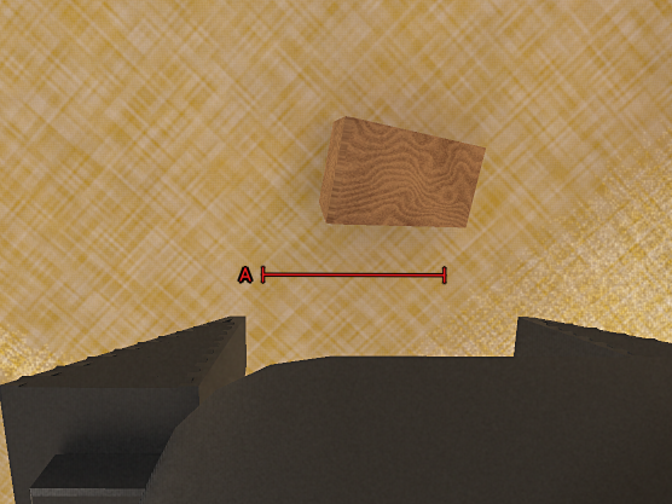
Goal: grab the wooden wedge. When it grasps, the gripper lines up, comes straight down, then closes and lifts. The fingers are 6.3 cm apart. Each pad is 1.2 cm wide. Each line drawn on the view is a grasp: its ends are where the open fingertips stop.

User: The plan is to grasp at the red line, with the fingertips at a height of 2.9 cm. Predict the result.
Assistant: The fingers miss it, and close on air.
